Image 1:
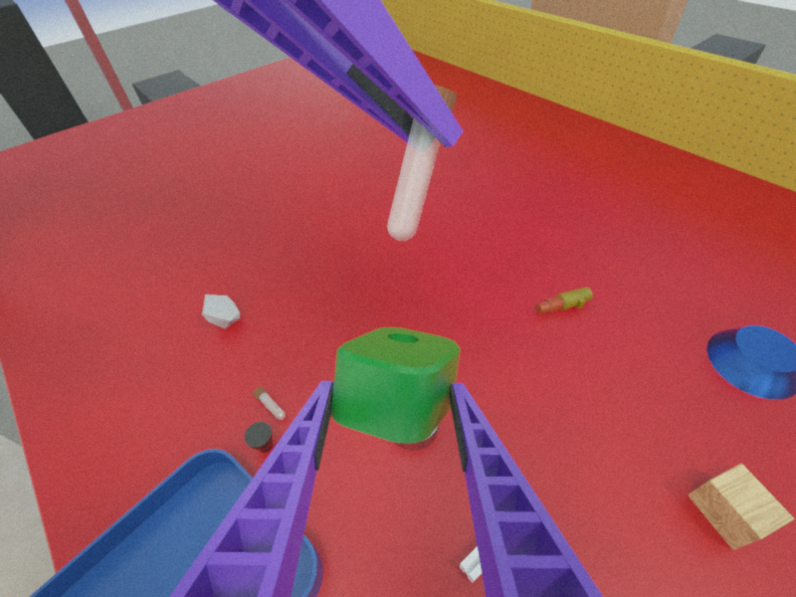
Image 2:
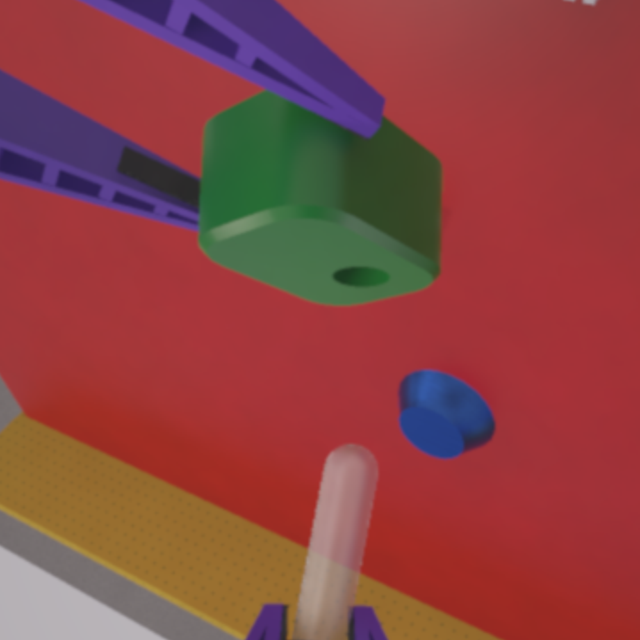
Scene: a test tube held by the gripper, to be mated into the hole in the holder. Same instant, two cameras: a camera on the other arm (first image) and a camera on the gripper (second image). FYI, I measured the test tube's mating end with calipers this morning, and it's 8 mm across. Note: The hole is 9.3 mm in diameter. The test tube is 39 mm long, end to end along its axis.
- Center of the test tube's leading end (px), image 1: (398, 240)
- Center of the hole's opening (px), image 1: (403, 337)
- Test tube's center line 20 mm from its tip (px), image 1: (417, 166)
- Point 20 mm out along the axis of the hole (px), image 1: (411, 270)
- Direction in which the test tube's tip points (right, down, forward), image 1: [-0.25, 0.93, 0.28]
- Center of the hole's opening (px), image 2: (361, 277)
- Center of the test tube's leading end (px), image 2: (356, 445)
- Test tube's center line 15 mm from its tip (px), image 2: (337, 542)
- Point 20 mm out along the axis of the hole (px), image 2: (358, 399)
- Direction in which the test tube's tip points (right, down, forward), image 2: [0.19, -0.98, 0.02]
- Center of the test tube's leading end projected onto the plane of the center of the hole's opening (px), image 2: (360, 264)
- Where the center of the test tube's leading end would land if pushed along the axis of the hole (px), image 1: (387, 338)

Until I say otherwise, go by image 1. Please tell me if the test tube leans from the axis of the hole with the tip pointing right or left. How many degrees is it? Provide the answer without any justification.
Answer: 8° left

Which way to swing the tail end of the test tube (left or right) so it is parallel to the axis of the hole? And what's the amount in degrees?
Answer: 8° left

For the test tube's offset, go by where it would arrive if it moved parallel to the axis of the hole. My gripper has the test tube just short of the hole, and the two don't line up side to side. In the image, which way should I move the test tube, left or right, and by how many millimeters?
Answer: Right, 4.6 mm

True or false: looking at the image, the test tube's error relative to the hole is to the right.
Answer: False

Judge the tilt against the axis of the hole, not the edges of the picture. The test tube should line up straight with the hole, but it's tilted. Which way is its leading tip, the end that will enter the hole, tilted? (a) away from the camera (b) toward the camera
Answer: a

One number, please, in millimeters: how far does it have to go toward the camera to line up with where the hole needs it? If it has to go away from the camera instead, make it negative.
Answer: -2.8 mm

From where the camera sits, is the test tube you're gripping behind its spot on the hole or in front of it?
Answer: In front
